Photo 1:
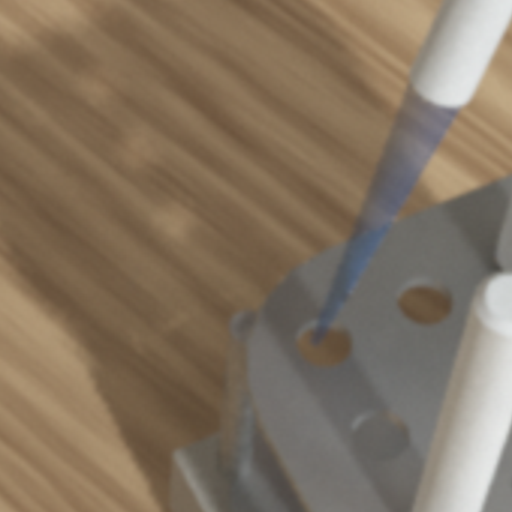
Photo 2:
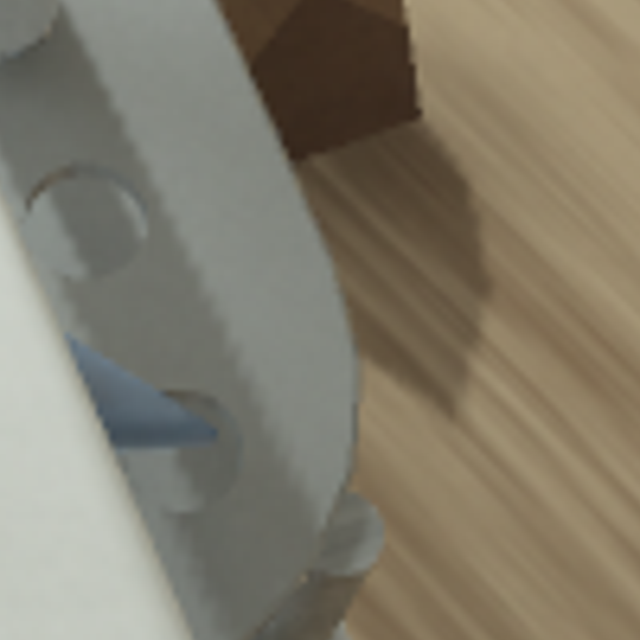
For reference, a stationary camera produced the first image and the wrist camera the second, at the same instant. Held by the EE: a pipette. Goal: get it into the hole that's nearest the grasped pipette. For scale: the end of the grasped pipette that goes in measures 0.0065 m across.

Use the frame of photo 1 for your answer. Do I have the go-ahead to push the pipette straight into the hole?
Not yet. Swing the pipette's top 12° to the left and 17° toward the viewer, pivoting on its tip. Move the pipette 0.13 cm to the right and 0.09 cm away from the viewer. Then slide it straight in.
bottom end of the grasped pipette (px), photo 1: (314, 342)
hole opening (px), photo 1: (324, 342)
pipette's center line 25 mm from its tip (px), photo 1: (382, 202)
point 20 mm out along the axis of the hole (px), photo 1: (339, 260)
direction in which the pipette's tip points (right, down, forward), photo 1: [-0.26, 0.70, 0.67]
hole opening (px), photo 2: (180, 449)
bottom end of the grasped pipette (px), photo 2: (207, 435)
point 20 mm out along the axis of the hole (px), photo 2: (205, 335)
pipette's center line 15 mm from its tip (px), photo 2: (145, 420)
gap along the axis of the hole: 0.11 cm
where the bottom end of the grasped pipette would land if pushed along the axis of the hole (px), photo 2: (206, 441)
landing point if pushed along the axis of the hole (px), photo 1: (313, 346)
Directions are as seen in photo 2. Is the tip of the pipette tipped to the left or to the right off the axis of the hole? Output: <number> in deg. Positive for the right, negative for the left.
+12
